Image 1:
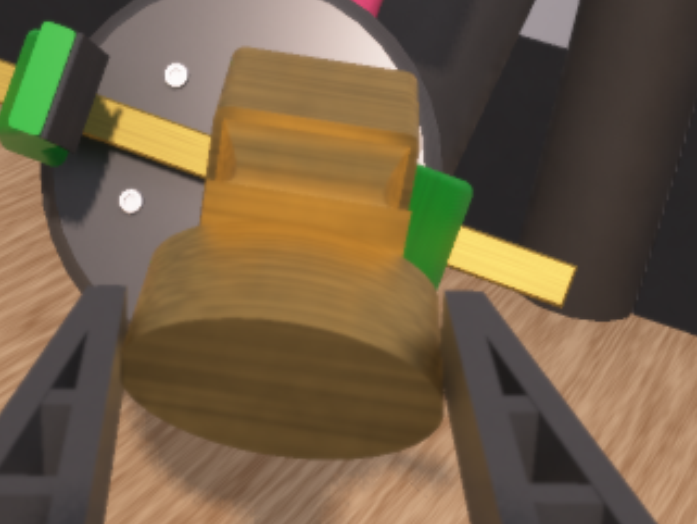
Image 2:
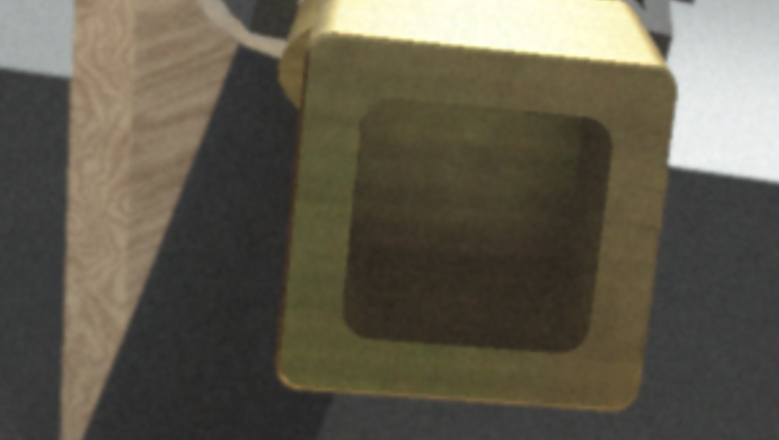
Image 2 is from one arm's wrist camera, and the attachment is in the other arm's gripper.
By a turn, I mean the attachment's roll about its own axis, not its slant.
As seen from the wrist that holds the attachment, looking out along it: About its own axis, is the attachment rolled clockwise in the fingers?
Yes
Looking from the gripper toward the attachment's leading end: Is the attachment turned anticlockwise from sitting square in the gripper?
No
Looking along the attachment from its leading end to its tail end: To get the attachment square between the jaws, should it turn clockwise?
Yes
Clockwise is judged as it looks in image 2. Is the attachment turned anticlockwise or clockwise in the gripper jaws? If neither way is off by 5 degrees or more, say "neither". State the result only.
Anticlockwise
